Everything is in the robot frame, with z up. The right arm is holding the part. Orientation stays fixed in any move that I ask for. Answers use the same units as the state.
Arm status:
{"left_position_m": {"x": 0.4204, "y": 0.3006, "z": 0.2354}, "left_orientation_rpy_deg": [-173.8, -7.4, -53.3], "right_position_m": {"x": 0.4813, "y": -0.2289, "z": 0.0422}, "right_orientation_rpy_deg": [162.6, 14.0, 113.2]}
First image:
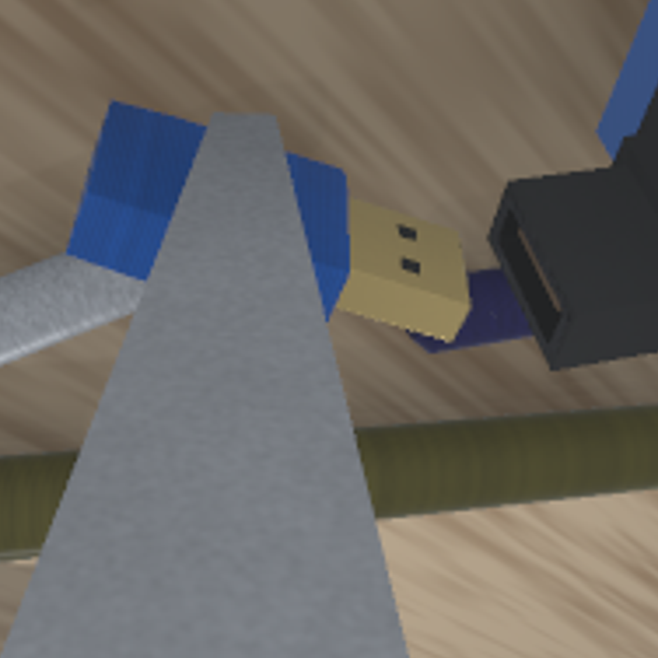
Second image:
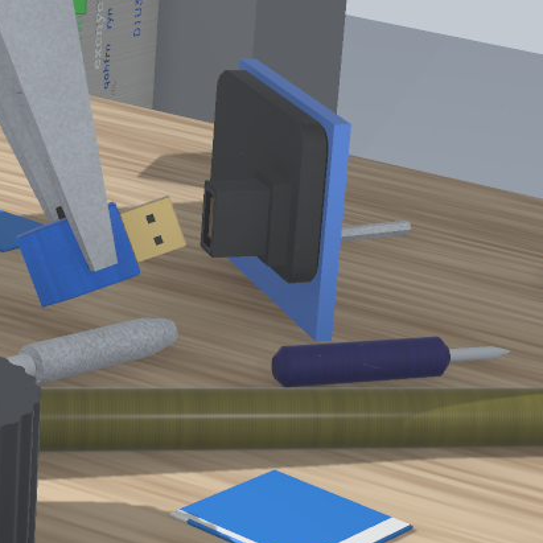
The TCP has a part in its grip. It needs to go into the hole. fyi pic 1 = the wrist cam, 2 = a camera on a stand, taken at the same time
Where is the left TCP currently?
{"x": 0.4204, "y": 0.3006, "z": 0.2354}
